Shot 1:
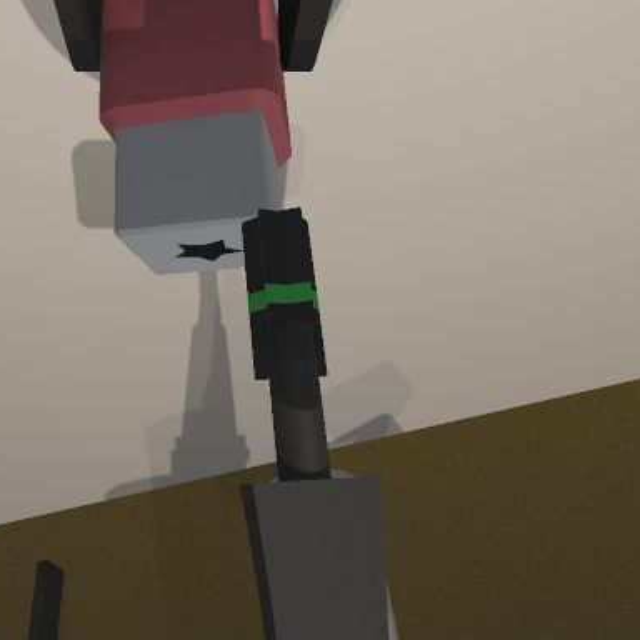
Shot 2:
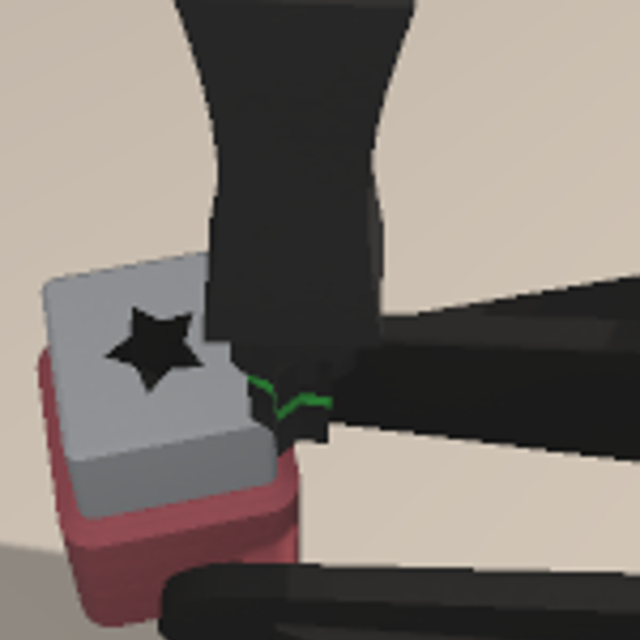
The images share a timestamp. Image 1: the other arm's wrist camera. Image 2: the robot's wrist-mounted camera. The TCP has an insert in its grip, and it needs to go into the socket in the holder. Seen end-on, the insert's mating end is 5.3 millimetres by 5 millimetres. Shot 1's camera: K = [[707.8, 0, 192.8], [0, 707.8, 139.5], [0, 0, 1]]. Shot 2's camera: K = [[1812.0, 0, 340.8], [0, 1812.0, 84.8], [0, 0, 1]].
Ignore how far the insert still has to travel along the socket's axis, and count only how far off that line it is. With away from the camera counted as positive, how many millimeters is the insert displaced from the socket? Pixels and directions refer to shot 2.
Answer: -6 mm

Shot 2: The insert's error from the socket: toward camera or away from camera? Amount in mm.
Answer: Toward camera, 6 mm.

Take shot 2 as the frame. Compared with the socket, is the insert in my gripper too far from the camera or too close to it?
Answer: It's too close to the camera.

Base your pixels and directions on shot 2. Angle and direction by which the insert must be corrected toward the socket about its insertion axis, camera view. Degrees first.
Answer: 13° counterclockwise

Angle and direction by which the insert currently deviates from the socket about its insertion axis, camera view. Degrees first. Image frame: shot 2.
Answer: 13° clockwise

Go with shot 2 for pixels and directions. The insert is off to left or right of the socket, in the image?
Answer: Right

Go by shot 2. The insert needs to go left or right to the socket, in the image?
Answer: Left

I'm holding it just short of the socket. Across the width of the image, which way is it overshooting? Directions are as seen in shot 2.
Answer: To the right.
